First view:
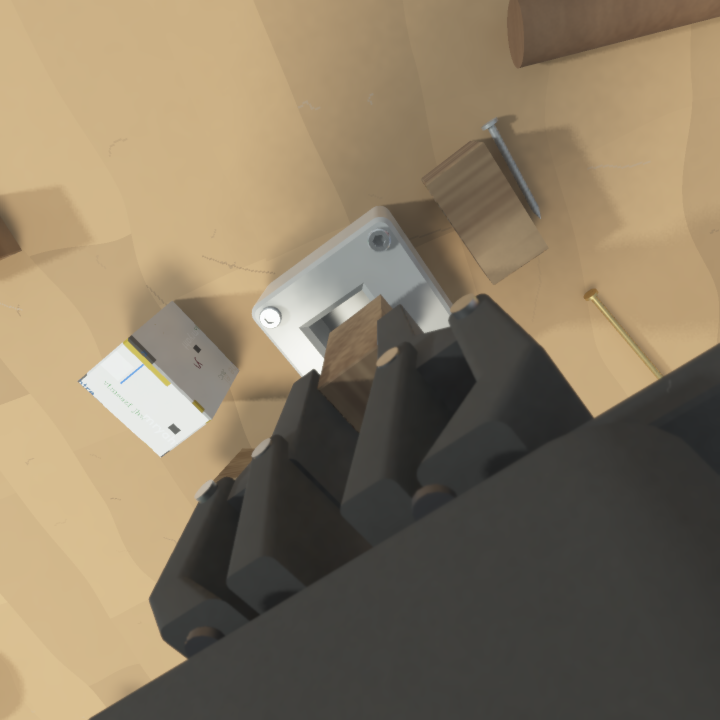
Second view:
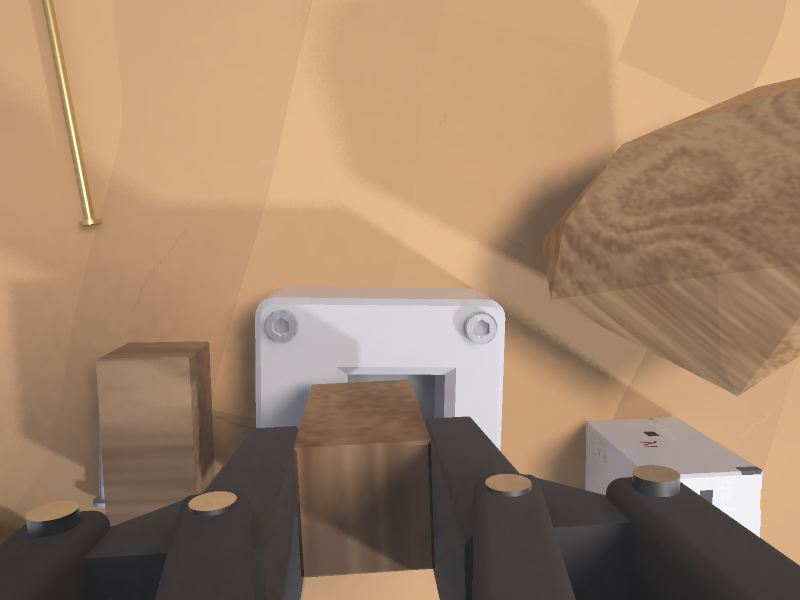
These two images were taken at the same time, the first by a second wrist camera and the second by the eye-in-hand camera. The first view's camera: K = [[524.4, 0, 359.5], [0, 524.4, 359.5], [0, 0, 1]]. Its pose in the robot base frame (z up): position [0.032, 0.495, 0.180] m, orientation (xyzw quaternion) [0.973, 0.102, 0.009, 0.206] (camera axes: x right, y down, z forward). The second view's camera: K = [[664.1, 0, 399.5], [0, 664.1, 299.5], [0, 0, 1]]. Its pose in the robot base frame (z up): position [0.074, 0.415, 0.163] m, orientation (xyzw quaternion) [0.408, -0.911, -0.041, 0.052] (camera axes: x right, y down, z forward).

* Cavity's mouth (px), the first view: (354,336)
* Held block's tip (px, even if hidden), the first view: (375,337)
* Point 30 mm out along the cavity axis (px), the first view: (350,379)
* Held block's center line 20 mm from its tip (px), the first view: (375,365)
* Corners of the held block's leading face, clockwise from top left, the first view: (331,332), (380,295), (418,342), (370,376)
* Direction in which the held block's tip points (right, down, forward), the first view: [0.03, -0.40, 0.92]
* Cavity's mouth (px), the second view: (395,425)
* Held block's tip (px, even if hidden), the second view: (363,428)
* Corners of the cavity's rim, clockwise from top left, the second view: (346,376), (446,377), (443,473), (345,473)
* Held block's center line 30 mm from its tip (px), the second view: (365,491)
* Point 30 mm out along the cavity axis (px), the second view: (406,482)
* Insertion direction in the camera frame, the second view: [-0.06, -0.12, 0.99]
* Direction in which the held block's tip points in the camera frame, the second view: [-0.06, -0.12, 0.99]
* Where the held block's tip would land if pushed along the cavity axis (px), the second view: (363,418)
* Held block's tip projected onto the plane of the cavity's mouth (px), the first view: (375,328)
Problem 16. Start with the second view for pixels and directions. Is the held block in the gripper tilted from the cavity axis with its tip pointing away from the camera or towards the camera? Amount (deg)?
0°
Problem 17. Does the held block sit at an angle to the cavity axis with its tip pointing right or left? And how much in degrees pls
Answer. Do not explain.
0°
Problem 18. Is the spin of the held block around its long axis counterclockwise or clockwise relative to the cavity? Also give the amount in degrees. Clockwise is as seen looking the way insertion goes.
Counterclockwise, 3°
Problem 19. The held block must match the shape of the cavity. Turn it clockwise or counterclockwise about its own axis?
Clockwise
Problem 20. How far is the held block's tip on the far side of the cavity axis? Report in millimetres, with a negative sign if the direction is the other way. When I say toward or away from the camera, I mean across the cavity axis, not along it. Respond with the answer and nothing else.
-2.4
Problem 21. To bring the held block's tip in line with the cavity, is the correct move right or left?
Right
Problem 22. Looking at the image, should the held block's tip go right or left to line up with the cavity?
Right
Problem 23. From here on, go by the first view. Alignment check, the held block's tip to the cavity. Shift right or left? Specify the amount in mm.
Left, 6.2 mm
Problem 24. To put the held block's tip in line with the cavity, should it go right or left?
Left
